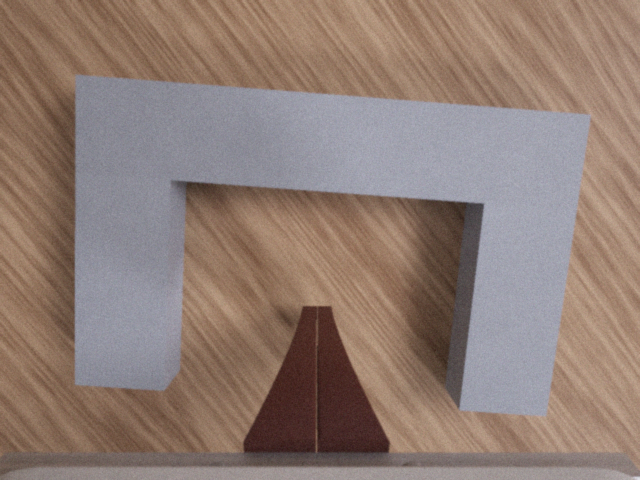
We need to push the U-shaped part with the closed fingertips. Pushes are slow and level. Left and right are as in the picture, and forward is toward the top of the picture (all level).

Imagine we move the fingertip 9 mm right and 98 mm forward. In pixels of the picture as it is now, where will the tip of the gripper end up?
[345, 11]

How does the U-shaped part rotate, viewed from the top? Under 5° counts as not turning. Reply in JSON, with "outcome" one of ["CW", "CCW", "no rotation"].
{"outcome": "no rotation"}

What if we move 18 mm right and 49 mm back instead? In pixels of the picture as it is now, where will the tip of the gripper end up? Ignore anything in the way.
[370, 461]
